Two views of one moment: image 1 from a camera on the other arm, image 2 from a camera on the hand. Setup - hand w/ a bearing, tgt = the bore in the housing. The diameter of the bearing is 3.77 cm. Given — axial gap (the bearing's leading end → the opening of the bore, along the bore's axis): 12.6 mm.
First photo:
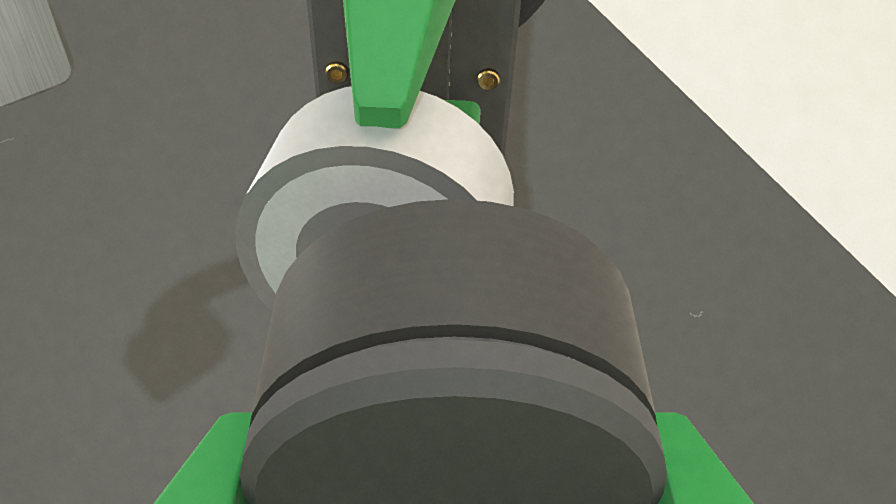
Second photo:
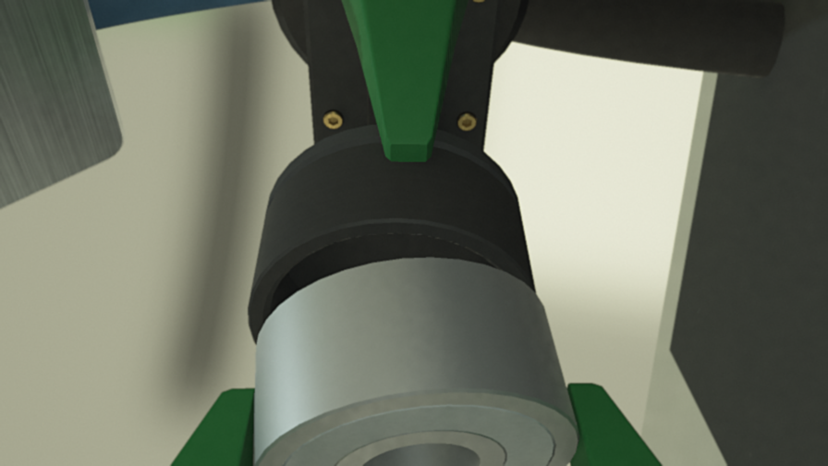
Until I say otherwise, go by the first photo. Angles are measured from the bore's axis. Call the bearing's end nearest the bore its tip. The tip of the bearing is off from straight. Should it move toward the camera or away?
away
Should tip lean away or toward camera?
away
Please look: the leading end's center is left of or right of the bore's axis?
Left
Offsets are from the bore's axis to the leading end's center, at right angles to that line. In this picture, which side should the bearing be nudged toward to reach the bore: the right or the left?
It should be nudged toward the right.
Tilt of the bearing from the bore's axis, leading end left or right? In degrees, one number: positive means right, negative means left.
-7
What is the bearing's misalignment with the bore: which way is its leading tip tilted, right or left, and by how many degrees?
Left, 7 degrees
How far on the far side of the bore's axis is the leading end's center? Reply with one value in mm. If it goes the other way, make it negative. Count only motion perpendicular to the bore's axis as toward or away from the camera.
1.8
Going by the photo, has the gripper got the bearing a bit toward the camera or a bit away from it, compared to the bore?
A bit away from the camera, 1.8 mm.
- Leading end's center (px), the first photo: (369, 263)
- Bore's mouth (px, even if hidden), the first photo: (452, 330)
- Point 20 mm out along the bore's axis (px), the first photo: (451, 221)
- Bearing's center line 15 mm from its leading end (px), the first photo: (389, 200)
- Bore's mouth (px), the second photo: (394, 327)
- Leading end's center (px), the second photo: (404, 347)
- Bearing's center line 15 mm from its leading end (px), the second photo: (417, 457)
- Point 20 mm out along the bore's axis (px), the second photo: (394, 444)
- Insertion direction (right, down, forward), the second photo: [-0.02, -0.68, 0.73]
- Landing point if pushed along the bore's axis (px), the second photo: (403, 276)
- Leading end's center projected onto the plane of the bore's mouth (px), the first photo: (362, 335)
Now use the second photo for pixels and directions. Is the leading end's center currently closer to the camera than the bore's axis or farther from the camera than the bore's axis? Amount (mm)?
Closer, 11.3 mm
